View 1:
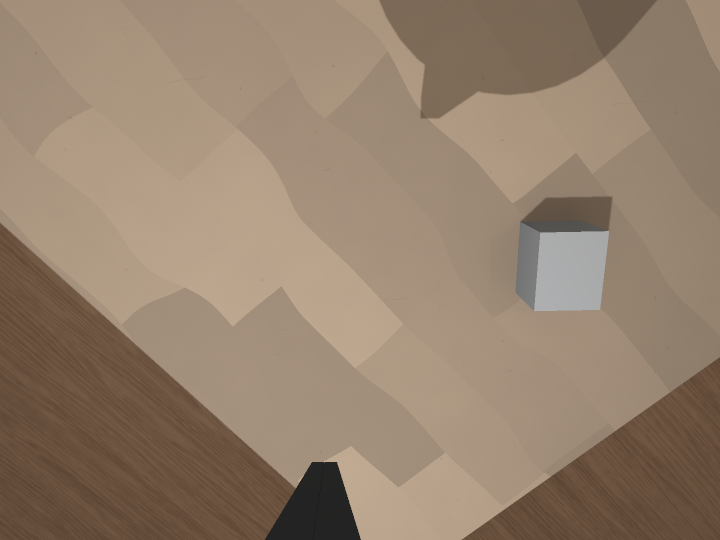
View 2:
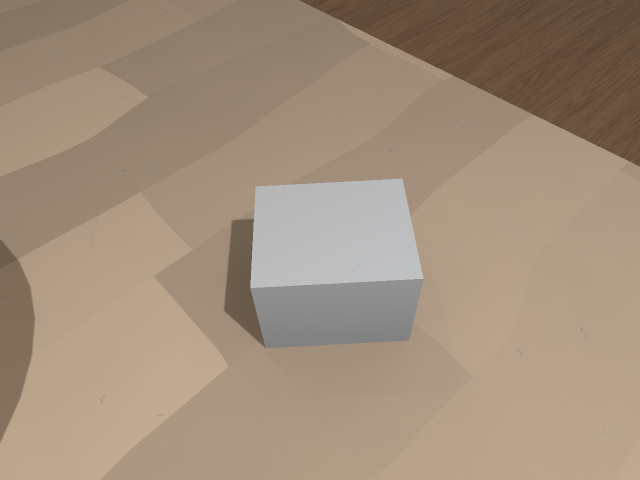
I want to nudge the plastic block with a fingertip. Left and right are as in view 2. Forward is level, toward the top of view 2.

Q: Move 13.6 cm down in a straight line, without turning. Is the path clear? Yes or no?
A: Yes
